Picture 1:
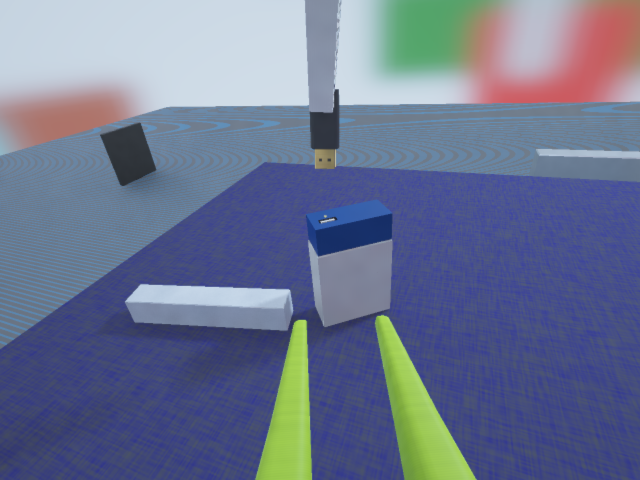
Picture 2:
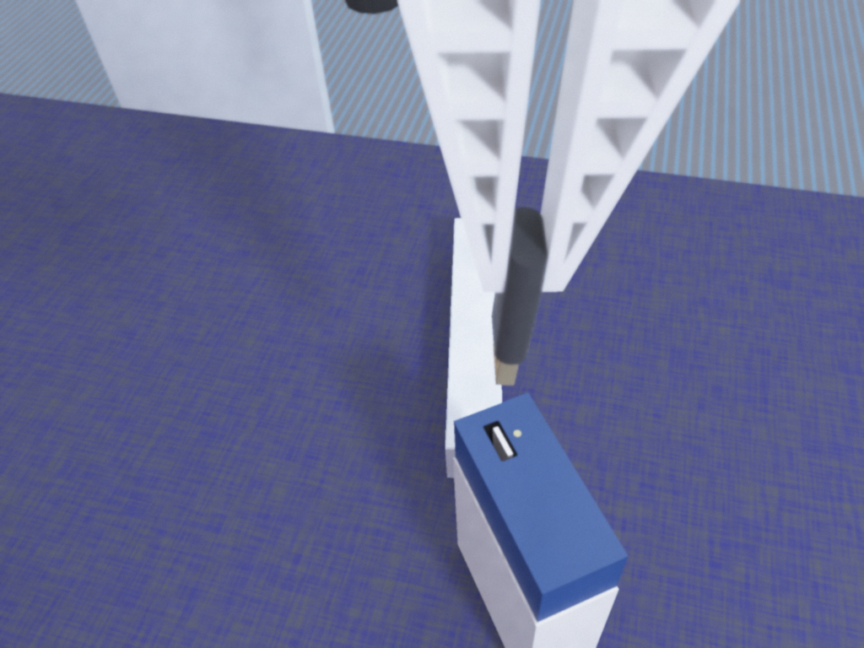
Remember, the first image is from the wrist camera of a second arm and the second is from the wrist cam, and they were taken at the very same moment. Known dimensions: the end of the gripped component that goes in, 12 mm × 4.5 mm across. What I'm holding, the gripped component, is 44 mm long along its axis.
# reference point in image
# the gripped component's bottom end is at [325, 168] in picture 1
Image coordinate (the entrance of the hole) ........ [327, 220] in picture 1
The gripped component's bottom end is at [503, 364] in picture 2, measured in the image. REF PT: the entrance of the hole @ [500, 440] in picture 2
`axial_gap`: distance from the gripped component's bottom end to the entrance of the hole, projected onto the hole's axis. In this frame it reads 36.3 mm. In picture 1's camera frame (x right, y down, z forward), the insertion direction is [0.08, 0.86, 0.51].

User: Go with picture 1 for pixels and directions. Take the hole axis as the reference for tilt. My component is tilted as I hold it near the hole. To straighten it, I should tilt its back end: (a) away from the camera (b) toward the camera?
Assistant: b

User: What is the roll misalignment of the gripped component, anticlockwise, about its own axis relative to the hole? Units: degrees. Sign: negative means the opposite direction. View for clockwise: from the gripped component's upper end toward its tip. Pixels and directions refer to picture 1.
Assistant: -22

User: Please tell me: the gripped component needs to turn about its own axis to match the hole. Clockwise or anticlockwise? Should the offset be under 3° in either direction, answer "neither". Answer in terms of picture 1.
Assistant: Anticlockwise
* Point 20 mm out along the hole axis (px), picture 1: [325, 192]
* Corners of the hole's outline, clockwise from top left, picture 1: [317, 220], [335, 216], [338, 219], [319, 223]
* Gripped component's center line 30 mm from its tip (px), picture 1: [324, 116]
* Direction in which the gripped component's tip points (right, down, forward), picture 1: [0.02, 0.90, 0.44]
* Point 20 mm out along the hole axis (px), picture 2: [501, 400]
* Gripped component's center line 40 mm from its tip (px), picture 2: [524, 251]
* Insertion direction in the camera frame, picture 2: [0.05, 0.64, 0.76]
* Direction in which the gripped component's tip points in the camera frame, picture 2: [-0.03, 0.60, 0.80]
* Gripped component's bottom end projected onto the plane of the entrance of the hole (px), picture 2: [499, 443]
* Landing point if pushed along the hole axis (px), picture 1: [329, 220]

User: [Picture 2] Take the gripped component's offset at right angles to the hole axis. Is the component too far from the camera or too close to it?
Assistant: Too close to the camera, by 0.8 mm.

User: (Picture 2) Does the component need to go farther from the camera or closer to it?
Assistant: Farther from the camera, by 0.8 mm.
